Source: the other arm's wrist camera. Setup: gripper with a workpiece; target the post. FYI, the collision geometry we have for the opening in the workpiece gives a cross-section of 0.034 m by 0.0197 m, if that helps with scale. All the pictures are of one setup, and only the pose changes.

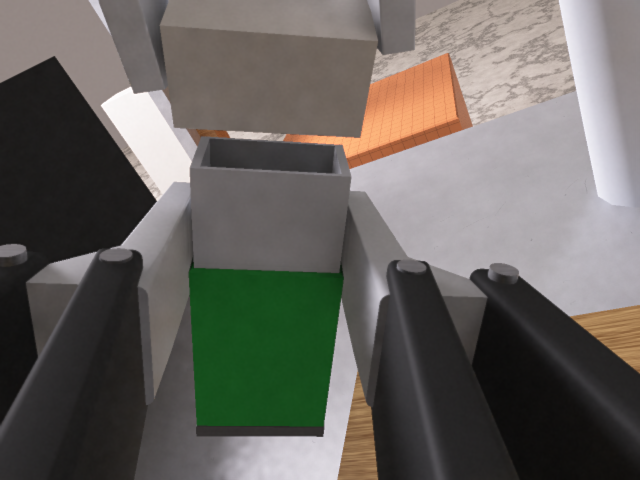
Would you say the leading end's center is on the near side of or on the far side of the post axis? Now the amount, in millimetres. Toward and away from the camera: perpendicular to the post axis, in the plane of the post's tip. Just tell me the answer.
far side, 3.8 mm
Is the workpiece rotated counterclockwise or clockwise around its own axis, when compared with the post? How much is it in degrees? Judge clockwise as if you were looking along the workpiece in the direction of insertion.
0°
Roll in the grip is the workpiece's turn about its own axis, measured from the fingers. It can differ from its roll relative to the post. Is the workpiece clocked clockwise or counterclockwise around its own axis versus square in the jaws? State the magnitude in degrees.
clockwise, 4°
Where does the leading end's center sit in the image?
x=270, y=102
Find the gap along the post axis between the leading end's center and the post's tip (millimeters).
10.3 mm

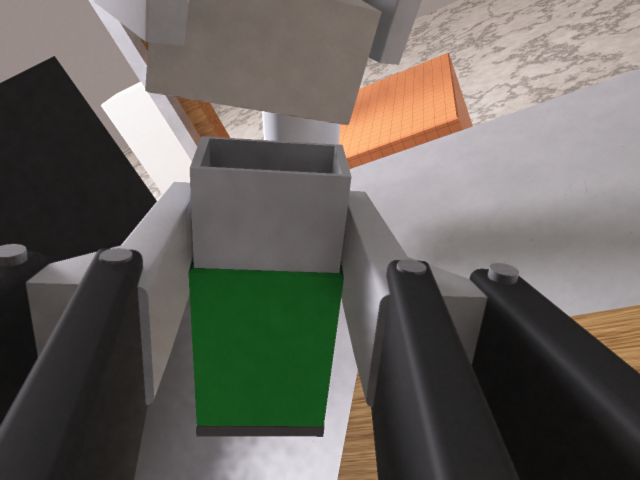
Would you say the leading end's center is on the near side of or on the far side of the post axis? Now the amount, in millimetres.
near side, 3.3 mm
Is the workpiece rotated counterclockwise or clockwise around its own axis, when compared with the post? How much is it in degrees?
counterclockwise, 10°
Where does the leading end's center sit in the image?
x=246, y=90
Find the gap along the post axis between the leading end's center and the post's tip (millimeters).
14.4 mm

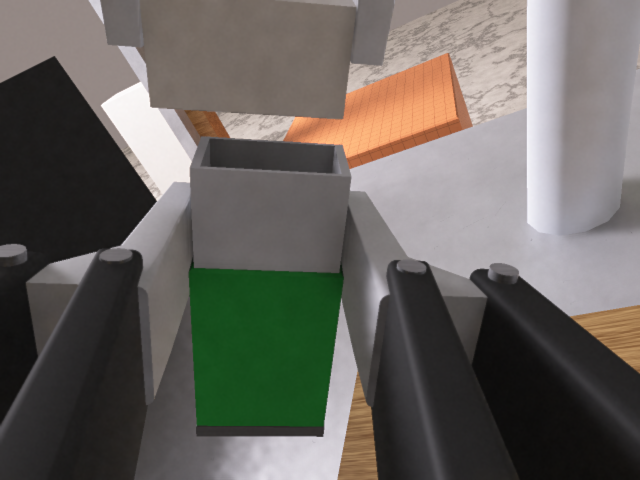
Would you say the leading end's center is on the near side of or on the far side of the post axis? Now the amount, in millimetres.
far side, 3.5 mm
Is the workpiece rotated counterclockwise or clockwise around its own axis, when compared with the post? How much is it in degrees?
0°
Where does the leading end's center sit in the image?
x=251, y=94
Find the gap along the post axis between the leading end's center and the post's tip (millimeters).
11.7 mm

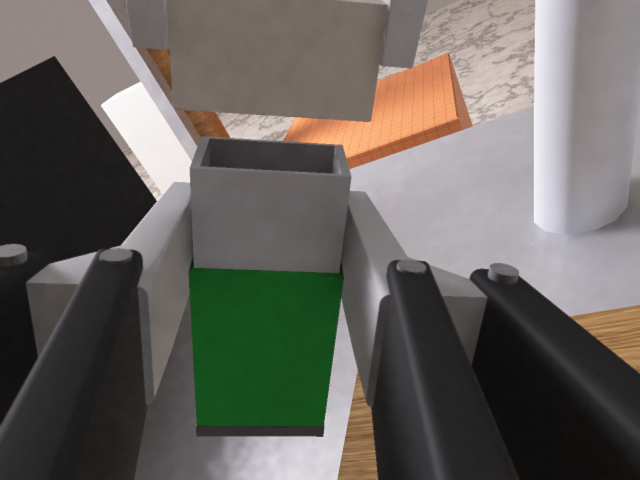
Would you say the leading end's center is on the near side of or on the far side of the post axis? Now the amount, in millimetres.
0.0 mm
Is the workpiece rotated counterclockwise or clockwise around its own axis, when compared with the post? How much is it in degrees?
0°
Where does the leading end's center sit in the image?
x=274, y=99
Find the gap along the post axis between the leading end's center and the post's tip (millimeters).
12.1 mm

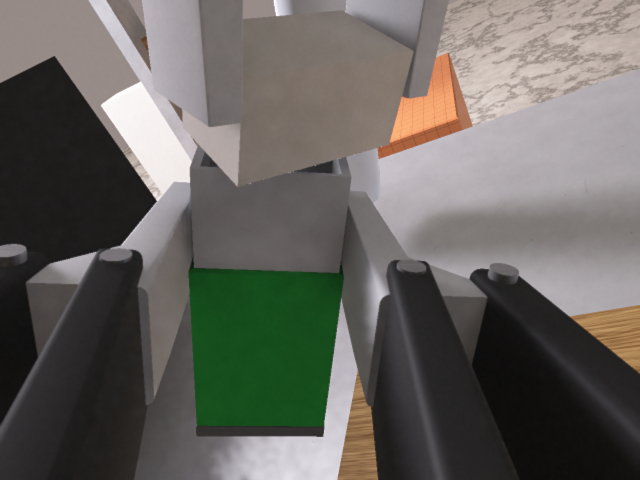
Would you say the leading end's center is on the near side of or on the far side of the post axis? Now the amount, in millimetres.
near side, 2.6 mm
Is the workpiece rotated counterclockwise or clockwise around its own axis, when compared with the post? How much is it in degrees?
counterclockwise, 34°
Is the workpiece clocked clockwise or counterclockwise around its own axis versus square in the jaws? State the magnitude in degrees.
0°
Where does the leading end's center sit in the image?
x=289, y=137
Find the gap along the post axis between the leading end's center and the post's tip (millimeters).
5.2 mm
